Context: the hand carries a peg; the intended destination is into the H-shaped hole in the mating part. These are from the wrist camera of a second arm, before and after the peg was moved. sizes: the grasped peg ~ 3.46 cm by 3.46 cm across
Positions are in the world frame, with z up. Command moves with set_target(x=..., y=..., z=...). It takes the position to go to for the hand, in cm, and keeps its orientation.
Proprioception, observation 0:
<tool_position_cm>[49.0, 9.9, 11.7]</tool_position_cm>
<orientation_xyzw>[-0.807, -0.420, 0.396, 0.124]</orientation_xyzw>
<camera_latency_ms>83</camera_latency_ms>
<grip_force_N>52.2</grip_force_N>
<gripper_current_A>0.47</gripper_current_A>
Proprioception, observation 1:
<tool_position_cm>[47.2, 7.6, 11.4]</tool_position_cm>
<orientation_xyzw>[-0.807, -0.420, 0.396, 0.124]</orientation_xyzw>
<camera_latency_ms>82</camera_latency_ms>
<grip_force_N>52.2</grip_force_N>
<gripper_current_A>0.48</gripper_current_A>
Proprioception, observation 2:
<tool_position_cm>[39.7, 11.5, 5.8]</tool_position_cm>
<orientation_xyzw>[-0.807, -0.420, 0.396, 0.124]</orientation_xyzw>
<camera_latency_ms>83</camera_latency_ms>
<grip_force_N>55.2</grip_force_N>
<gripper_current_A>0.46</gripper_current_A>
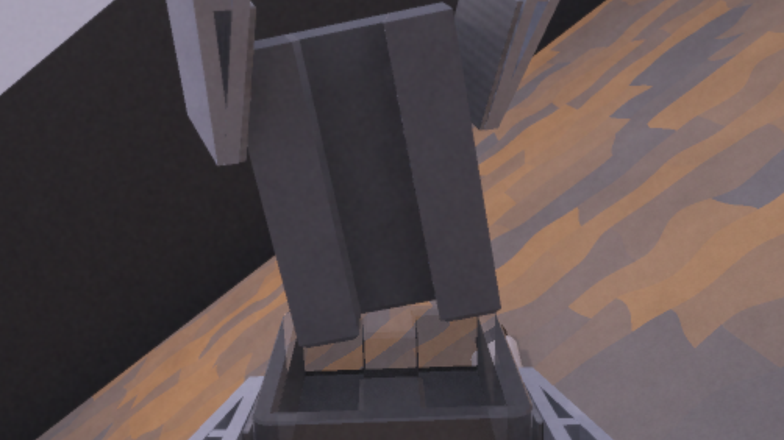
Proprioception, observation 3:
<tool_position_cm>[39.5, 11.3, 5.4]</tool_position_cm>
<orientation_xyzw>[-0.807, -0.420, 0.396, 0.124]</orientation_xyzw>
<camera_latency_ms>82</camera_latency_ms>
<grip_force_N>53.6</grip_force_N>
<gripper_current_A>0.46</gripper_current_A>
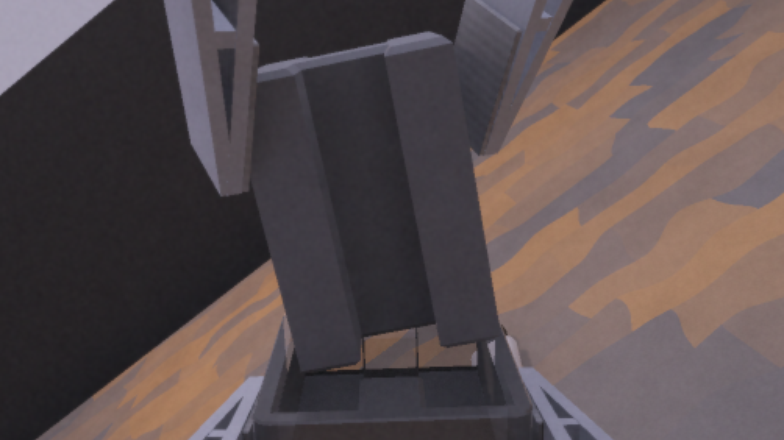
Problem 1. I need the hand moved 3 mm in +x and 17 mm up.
set_target(x=39.8, y=11.3, z=7.1)
